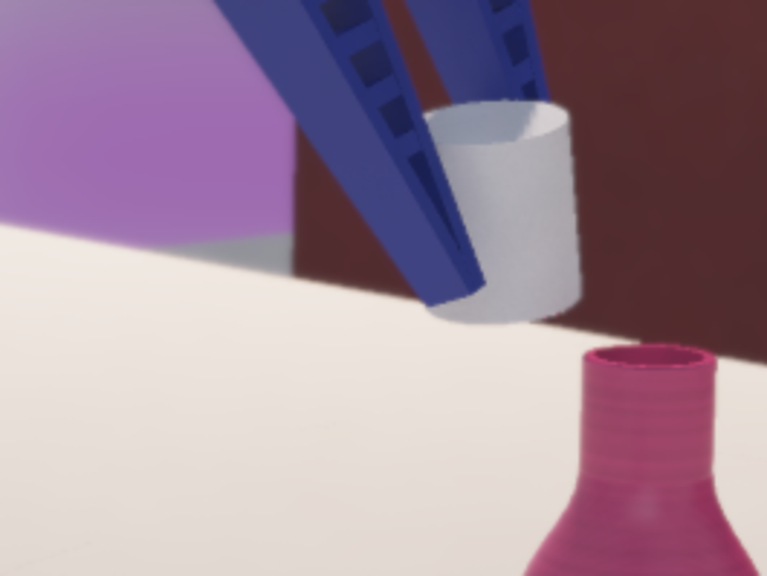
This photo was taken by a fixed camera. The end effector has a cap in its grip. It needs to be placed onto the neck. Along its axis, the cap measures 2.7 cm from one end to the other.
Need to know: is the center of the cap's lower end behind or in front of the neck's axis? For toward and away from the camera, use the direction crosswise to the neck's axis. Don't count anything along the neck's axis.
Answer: behind
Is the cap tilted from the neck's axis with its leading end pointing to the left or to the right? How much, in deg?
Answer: right, 6°
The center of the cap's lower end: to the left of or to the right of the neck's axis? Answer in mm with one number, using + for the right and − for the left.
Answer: -21.3
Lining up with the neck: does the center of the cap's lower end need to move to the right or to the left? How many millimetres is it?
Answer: right, 21.3 mm
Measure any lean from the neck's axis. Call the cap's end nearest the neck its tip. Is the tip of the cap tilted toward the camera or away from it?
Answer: away
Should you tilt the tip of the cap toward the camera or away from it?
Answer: toward
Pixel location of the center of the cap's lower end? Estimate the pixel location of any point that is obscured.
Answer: [502, 300]
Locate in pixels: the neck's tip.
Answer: [649, 355]
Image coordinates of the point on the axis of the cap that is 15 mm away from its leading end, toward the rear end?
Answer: [494, 200]
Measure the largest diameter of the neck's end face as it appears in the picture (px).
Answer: 136 px
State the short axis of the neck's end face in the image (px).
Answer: 24 px
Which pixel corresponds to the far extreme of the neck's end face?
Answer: [648, 343]
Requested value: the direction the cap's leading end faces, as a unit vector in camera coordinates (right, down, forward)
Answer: [0.08, 0.96, 0.25]
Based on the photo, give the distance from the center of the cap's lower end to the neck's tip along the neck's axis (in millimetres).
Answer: 6.2 mm
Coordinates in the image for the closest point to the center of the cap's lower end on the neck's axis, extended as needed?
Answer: [650, 312]
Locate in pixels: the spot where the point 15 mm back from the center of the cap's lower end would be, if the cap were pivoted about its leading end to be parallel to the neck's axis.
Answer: [504, 197]
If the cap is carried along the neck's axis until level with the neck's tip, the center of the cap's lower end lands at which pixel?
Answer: [501, 342]
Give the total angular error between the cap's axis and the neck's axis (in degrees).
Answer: 11°
